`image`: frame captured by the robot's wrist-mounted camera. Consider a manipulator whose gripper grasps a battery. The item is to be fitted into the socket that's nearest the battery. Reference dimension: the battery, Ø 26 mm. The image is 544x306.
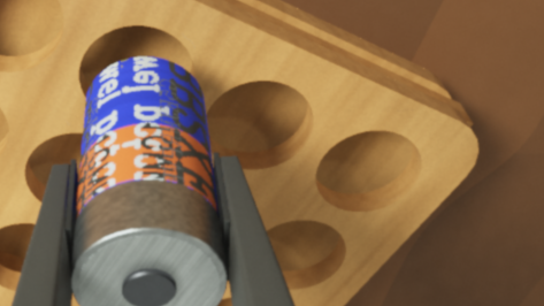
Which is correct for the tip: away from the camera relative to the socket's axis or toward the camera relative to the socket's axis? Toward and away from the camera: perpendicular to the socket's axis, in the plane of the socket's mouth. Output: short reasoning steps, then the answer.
Tip at (145, 105), socket at (136, 76)
Gap along the axis ≈ 9.8 mm
Pushed straight in, it lands at (144, 81)
Its miss has a component of 5.0 px away from the camera
Scale that way ≈ 3.68 px/mm
Offset = 5.0 / 3.68 = 1.4 mm
So: Away

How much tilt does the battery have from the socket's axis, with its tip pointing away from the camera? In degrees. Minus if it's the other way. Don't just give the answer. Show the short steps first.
If it were straight, the battery would be seen about 35° from end-on
It's seen about 37° from end-on
Its rear end leans 37 - 35 = 2° away from the camera, so its tip points toward the camera
So: -2

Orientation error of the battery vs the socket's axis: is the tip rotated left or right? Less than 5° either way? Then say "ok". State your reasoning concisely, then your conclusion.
Tip at (145, 105)
50 mm back along its center line: (149, 285)
If it were straight, that would be at (152, 279)
The difference has a component of 3.1 px left
At about 6.07 px/mm, that's 3.1 / 6.07 = 0.5 mm
Its rear end leans asin(0.5 / 50) = 1° that way, so its tip points right
So: ok
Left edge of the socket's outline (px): (78, 78)
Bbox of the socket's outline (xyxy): [78, 25, 194, 123]
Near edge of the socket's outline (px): (135, 25)
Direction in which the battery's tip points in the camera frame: [-0.02, -0.58, 0.81]
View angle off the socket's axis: 33°
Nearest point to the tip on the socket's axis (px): (137, 100)
